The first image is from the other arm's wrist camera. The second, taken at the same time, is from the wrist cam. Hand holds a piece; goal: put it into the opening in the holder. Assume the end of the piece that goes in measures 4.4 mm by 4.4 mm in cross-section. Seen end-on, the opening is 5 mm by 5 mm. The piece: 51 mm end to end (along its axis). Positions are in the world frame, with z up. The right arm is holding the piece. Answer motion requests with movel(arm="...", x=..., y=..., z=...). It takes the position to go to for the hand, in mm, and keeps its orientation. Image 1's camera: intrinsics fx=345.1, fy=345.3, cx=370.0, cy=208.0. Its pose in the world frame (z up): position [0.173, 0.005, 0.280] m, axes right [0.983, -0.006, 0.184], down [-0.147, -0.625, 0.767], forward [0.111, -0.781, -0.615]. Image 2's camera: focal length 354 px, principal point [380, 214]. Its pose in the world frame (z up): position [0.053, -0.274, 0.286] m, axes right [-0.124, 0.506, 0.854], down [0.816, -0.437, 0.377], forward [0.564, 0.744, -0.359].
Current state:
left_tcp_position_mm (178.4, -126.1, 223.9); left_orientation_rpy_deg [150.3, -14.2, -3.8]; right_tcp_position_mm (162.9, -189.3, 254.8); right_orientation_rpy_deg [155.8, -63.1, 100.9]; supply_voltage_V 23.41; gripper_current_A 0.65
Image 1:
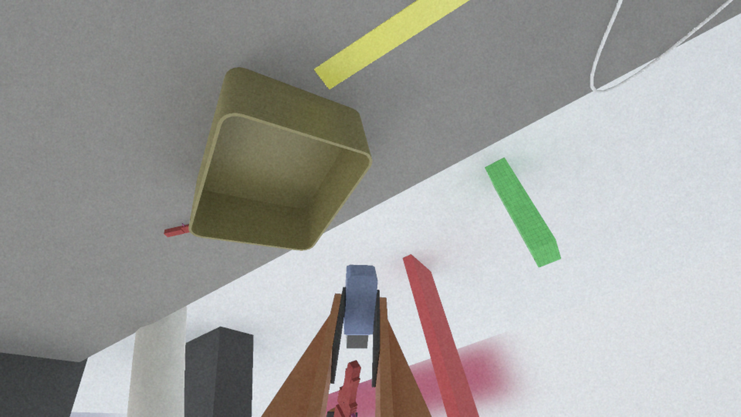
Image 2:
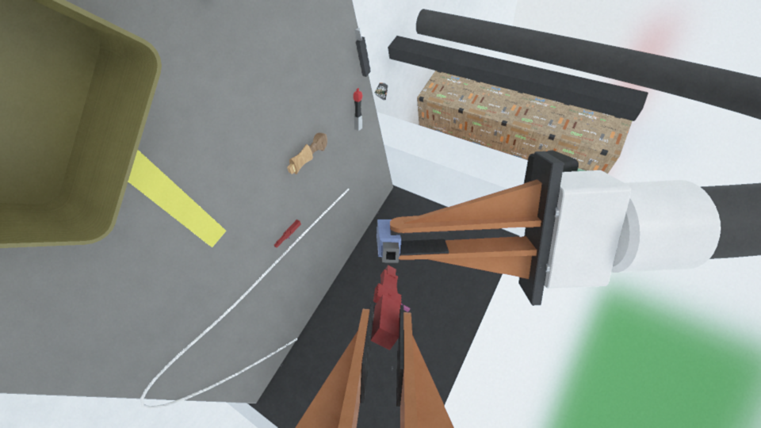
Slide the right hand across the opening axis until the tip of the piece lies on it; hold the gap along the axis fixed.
movel(arm="right", x=162.5, y=-188.4, z=256.1)
